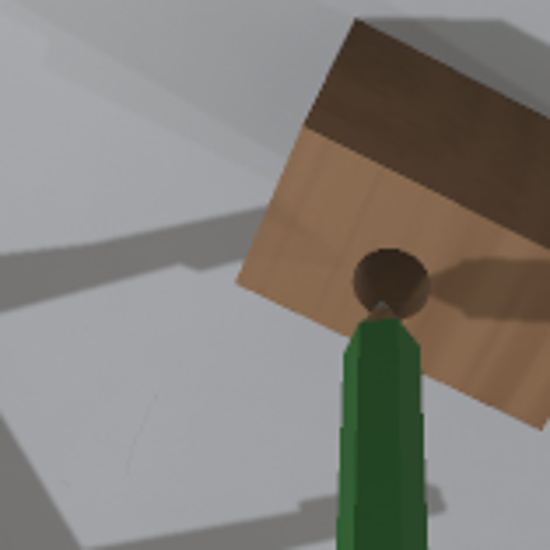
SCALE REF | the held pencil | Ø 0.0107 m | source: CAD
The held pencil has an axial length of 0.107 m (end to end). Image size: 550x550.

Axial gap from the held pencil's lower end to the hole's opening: 7.0 mm
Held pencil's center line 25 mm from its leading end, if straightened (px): (352, 396)
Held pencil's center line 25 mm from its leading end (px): (381, 392)
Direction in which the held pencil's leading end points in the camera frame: [0.00, -0.64, 0.77]
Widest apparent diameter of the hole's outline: 79 px
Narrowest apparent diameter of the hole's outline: 70 px
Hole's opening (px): (391, 284)
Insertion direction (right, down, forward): [0.16, -0.65, 0.74]
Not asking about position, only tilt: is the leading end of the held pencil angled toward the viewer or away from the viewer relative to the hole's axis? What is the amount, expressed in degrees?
4° away
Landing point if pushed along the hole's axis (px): (389, 282)
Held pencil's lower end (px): (381, 305)
